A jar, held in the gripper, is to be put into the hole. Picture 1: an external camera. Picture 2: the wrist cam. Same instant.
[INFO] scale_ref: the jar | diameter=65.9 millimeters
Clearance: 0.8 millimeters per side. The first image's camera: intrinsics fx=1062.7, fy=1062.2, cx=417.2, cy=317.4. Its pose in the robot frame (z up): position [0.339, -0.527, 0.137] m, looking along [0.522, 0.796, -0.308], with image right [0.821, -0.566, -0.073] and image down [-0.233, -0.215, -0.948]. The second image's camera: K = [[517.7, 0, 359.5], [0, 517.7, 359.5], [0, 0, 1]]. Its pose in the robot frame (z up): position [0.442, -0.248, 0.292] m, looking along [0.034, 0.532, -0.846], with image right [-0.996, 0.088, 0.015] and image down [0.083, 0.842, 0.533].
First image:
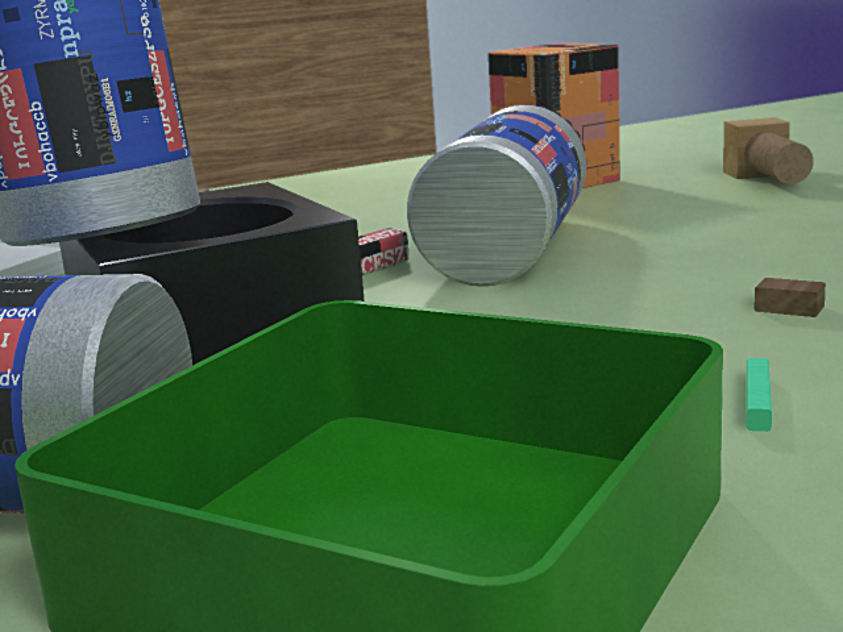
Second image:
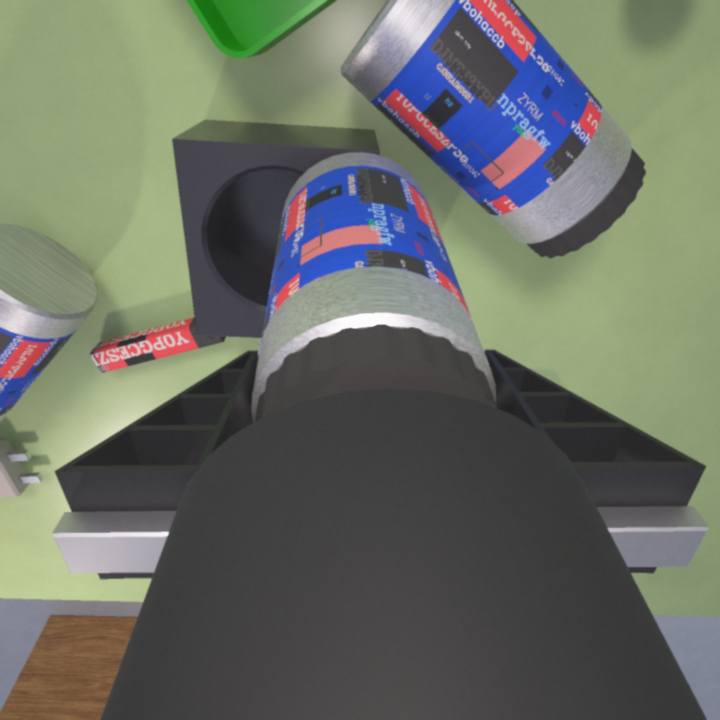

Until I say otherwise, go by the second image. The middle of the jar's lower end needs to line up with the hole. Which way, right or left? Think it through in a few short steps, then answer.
Leading end at [356, 226], hole at [279, 245]
Gap along the axis ≈ 5.2 mm
Pushed straight in, it lands at [356, 222]
Its miss has a component of 72.6 px right
Scale that way ≈ 2.18 px/mm
Offset = 72.6 / 2.18 = 33.3 mm
Answer: Left

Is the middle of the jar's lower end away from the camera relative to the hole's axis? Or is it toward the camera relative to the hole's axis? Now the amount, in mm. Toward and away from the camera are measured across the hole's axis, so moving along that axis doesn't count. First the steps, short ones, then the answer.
The second image: leading end at [356, 226], hole at [279, 245]
The first image: leading end at [104, 226], hole at [199, 218]
Let g be the gap along the axis, d the offset away from the second image's camera, and s the offset to the right in the second image
s ≈ 33.2 mm
In the second image it looks -20.0 mm out along the axis: 0.36 g + 0.92 d - 0.17 s = -20.0
In the first image it looks 1.0 mm out along the axis: 0.98 g + 0.2 d - 0.02 s = 1.0
Solving: g = 5.3 mm, d = -17.7 mm
Answer: Toward, 17.7 mm

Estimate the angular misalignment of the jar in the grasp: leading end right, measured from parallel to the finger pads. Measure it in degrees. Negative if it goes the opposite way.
-2

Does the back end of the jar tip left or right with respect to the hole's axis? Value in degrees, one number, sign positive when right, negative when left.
3

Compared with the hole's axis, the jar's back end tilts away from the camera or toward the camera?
Away
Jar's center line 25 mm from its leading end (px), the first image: [87, 152]
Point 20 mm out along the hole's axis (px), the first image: [191, 163]
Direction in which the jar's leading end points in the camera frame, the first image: [0.16, 0.96, 0.22]
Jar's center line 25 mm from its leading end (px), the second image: [359, 252]
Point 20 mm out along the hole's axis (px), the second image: [273, 261]
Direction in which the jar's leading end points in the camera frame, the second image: [-0.05, -0.63, 0.77]
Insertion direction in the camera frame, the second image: [-0.02, -0.53, 0.85]
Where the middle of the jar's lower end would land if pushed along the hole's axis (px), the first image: [106, 241]
